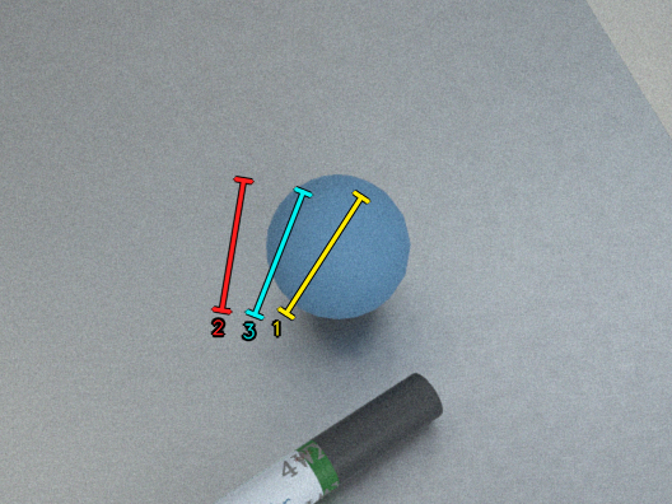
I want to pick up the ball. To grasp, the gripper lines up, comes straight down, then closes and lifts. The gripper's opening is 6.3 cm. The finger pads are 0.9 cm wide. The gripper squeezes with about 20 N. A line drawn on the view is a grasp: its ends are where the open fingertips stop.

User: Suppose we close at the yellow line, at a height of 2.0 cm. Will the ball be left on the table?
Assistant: No
